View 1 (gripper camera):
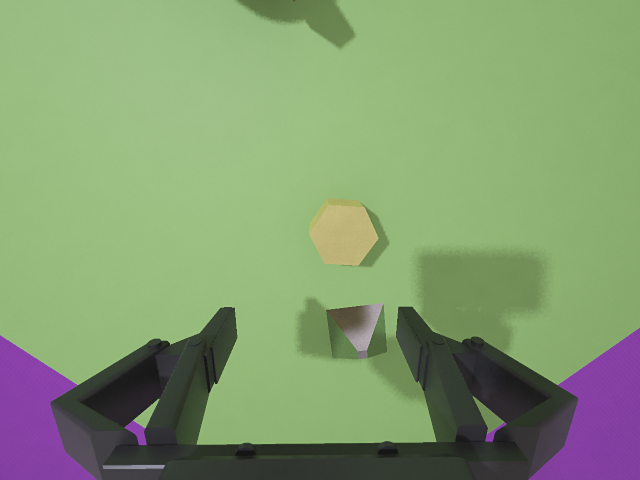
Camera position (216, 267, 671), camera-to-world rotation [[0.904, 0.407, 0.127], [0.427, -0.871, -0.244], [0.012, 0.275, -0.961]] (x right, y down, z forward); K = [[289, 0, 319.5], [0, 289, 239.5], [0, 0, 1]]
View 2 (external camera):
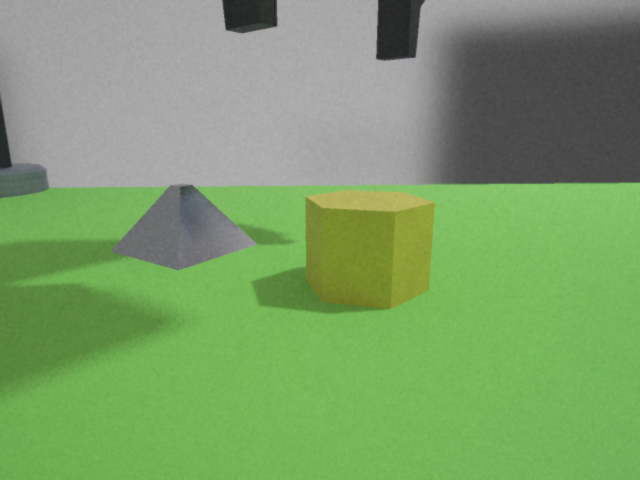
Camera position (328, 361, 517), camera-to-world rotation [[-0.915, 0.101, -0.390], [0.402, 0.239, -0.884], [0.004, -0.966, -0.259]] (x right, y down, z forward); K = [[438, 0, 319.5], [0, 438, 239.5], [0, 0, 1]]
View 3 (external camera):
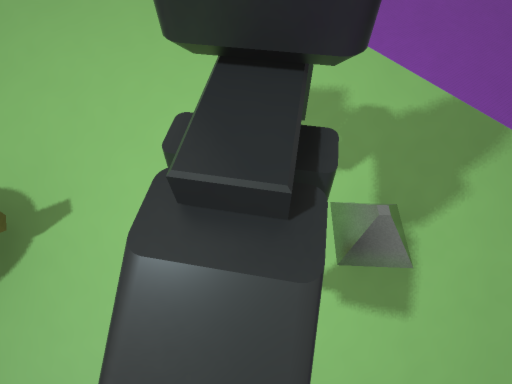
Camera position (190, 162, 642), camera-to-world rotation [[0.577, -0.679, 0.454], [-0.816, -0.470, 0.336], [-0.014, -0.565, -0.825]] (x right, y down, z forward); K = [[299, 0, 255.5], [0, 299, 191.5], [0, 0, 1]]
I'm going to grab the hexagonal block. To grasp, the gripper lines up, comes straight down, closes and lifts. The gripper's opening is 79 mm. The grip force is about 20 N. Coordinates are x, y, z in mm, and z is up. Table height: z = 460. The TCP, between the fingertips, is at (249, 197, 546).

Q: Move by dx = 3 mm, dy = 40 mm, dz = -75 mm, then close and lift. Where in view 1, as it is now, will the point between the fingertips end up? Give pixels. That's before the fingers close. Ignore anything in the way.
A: (344, 220)

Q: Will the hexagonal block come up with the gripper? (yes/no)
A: yes
